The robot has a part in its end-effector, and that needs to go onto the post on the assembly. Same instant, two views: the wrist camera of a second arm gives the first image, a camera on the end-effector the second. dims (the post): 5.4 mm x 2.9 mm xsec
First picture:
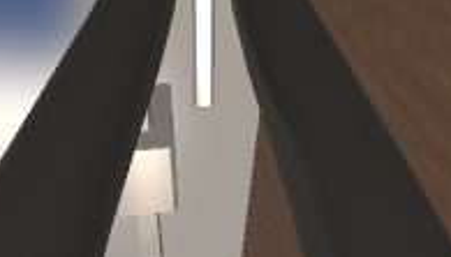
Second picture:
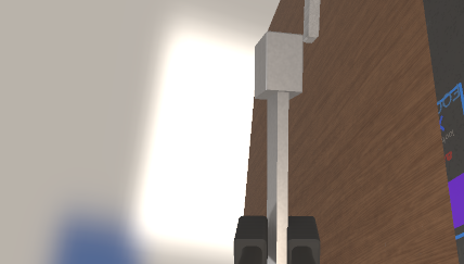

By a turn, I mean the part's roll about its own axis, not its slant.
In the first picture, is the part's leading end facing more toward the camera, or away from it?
Toward
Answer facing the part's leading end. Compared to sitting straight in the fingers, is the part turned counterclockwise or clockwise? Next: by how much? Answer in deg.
Counterclockwise, 17°
